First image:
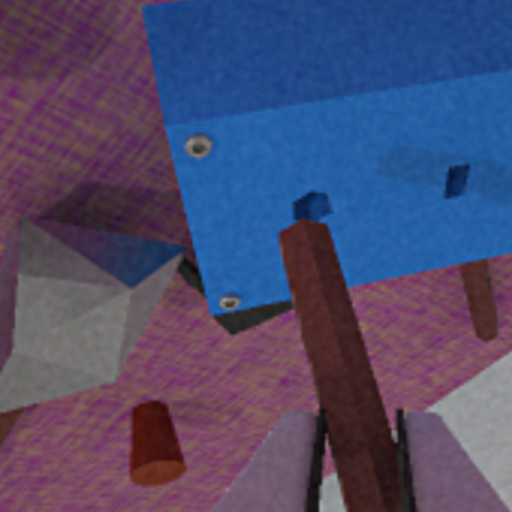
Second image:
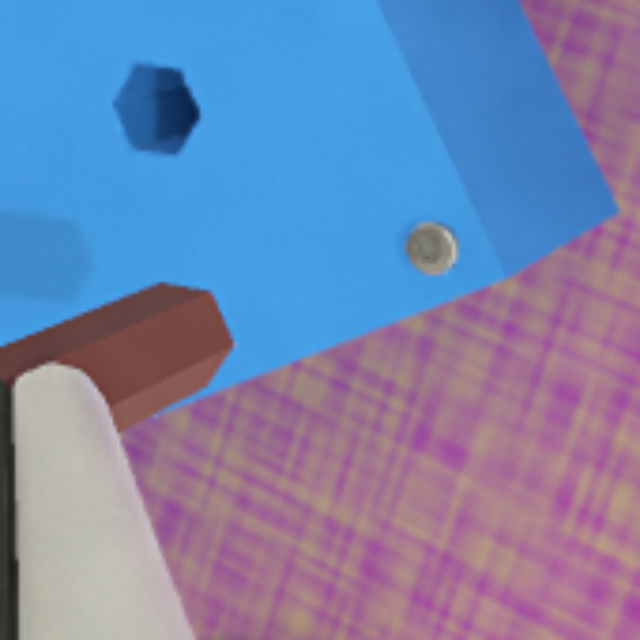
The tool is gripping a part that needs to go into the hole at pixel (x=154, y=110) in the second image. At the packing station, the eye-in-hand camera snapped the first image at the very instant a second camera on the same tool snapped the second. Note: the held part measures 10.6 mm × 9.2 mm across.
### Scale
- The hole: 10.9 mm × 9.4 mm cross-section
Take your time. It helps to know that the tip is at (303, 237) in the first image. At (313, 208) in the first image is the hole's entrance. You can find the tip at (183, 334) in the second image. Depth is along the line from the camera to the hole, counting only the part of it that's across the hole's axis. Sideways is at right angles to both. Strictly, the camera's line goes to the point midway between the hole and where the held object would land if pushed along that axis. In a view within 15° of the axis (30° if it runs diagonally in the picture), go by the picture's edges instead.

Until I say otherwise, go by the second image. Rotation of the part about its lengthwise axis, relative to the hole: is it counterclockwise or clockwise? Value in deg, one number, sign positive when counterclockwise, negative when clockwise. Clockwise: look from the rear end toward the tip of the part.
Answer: 0
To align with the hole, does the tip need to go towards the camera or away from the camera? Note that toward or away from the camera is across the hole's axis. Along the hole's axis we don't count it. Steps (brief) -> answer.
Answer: The second image: tip at (183, 334), hole at (154, 110)
The first image: tip at (303, 237), hole at (313, 208)
Let g be the gap along the axis, d the offset away from the second image's camera, and s the offset downward in the second image
s ≈ 22.1 mm
In the second image it looks 2.7 mm out along the axis: 0.48 g + 0.87 d - 0.09 s = 2.7
In the first image it looks 4.5 mm out along the axis: 0.74 g + 0.18 d - 0.65 s = 4.5
Solving: g = 27.9 mm, d = -10.0 mm
Answer: away
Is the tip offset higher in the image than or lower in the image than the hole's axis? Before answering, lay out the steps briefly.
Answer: Tip at (183, 334), hole at (154, 110)
Gap along the axis ≈ 27.7 mm
Pushed straight in, it lands at (303, 278)
Its miss has a component of 208.4 px down in the image
Scale that way ≈ 9.42 px/mm
Offset = 208.4 / 9.42 = 22.1 mm
Answer: lower
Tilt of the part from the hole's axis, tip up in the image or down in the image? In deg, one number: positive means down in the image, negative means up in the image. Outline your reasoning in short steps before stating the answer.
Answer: Tip at (183, 334)
10 mm back along its center line: (134, 356)
If it were straight, that would be at (132, 357)
The difference has a component of 0.4 px up in the image
At about 11.35 px/mm, that's 0.4 / 11.35 = 0.0 mm
Its rear end leans asin(0.0 / 10) = 0° that way
Answer: 0
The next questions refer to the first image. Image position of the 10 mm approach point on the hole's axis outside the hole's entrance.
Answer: (324, 240)
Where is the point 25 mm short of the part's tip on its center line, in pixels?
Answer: (334, 349)
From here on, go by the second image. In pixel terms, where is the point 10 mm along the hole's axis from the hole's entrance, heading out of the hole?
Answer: (110, 121)
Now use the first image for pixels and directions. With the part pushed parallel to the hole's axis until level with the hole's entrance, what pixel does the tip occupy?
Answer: (272, 138)
